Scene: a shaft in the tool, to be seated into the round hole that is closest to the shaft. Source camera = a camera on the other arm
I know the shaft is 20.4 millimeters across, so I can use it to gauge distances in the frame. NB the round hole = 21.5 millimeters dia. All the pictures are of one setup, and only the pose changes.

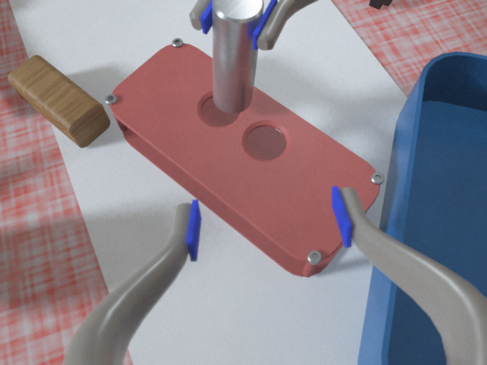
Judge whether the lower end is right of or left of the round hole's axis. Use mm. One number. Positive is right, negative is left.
+6.9

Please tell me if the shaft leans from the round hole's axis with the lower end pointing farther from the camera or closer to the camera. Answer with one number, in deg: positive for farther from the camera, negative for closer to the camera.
+2
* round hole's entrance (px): (220, 108)
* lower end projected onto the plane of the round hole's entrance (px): (233, 107)

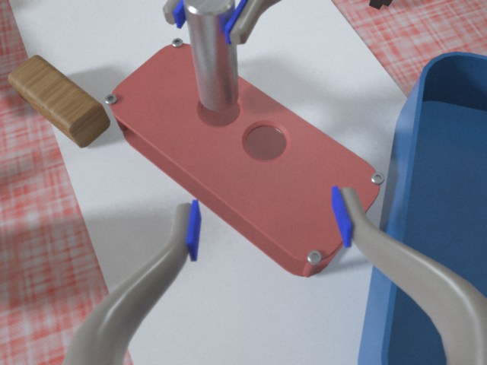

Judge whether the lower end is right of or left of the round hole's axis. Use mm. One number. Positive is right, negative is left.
0.0

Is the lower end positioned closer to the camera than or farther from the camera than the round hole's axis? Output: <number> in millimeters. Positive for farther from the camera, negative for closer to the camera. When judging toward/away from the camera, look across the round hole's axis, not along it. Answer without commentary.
0.0

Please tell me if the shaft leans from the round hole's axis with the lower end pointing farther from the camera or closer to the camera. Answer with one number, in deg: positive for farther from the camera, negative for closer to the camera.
0
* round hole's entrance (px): (220, 108)
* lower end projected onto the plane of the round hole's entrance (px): (220, 108)

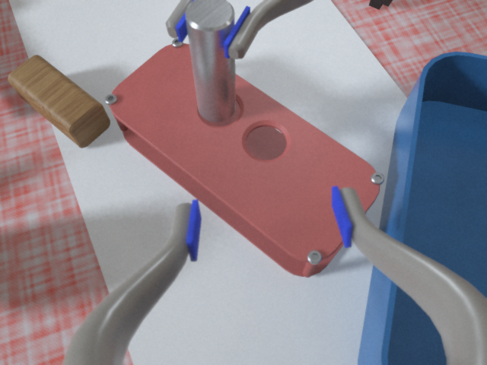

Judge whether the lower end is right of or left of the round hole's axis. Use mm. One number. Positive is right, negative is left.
-1.8

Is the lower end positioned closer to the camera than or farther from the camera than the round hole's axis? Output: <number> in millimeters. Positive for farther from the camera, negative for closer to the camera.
+0.2

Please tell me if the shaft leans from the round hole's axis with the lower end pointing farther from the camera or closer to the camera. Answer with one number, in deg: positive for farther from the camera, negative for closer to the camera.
-2
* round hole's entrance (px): (220, 108)
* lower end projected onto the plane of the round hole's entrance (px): (217, 108)

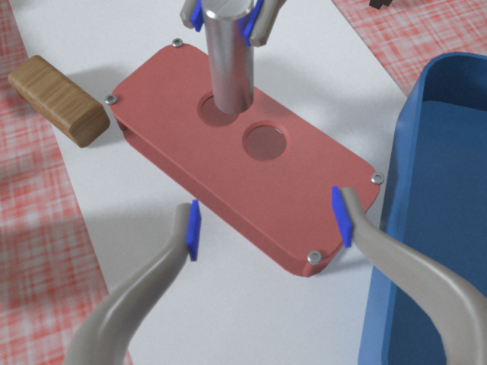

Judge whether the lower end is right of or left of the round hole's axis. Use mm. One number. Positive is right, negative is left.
+7.5

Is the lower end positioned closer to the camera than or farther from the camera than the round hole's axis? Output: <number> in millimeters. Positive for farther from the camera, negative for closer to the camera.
-2.9

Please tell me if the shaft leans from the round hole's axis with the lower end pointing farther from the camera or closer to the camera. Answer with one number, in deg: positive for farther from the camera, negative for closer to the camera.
+1
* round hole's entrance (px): (220, 108)
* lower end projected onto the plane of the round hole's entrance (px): (234, 111)
